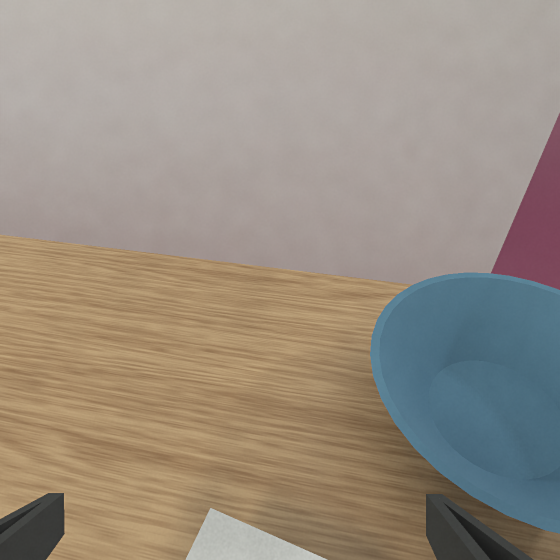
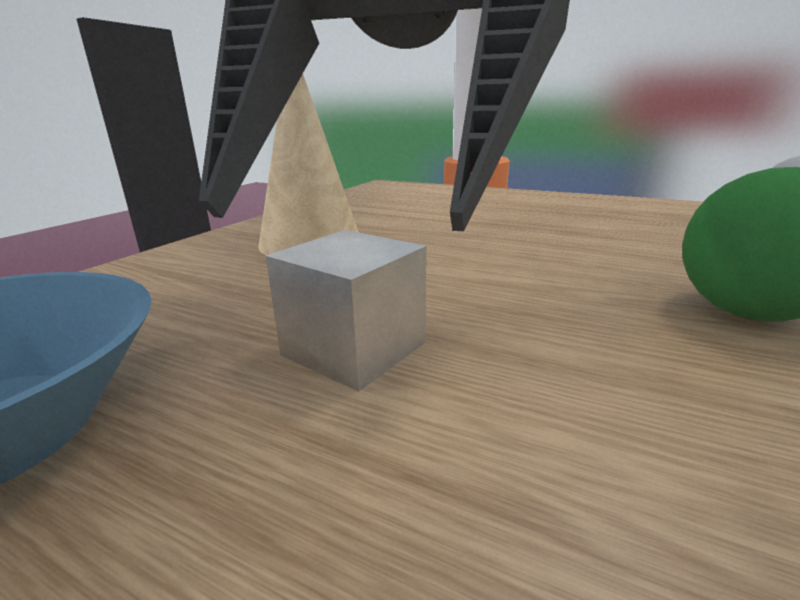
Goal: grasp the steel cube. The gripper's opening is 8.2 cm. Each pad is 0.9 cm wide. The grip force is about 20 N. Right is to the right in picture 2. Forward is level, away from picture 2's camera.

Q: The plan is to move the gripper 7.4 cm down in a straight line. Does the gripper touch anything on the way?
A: Yes.
